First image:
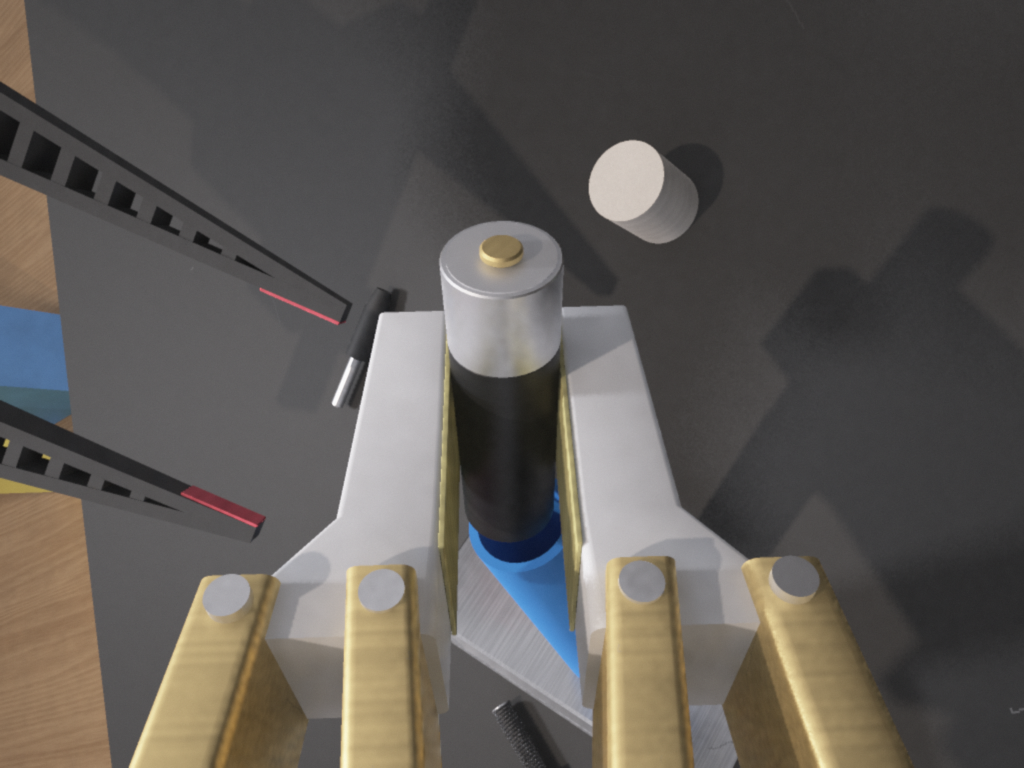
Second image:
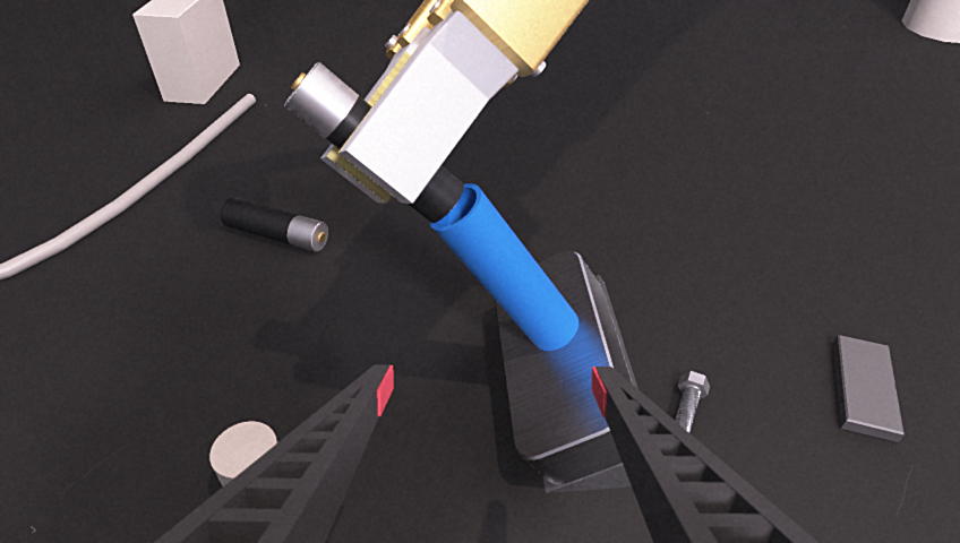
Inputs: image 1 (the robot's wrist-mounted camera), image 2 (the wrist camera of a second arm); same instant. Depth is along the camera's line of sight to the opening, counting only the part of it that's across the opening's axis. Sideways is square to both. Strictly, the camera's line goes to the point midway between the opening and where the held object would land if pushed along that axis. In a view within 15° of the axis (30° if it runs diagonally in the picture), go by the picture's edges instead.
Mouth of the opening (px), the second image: [454, 206]
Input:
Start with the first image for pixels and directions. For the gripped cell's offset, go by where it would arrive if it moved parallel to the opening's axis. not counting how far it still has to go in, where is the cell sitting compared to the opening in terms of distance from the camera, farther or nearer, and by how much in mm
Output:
farther, 1.6 mm
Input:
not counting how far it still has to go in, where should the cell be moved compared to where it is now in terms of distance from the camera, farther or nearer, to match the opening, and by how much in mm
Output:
nearer, 1.6 mm
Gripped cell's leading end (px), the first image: [509, 504]
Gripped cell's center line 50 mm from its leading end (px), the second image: [300, 83]
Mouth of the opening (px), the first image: [521, 519]
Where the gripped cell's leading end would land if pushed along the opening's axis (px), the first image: [514, 513]
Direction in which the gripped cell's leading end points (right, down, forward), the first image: [0.02, 0.68, 0.73]
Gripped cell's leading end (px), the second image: [447, 203]
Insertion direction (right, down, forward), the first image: [0.29, 0.56, 0.77]
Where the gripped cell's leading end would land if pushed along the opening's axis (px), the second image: [453, 210]
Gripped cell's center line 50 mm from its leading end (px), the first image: [501, 255]
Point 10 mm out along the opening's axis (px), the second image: [435, 182]
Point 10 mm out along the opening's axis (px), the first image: [502, 491]
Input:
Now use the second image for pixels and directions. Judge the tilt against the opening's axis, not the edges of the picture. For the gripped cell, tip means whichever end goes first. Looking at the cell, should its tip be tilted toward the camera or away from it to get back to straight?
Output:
away
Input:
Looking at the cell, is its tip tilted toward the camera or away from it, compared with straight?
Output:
toward
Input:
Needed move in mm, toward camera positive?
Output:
-1.4 mm
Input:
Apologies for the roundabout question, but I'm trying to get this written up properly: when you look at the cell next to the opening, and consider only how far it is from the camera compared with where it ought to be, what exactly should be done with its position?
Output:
Move it farther from the camera
